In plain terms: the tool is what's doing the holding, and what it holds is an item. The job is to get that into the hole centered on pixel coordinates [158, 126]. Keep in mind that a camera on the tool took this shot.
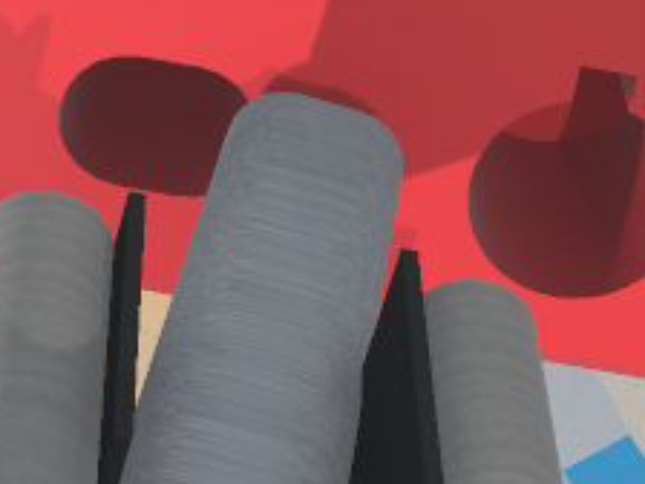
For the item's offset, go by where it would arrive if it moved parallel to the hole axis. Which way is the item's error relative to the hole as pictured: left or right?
Right
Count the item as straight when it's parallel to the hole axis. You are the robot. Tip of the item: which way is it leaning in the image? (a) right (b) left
a
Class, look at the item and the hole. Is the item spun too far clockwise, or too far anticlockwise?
clockwise
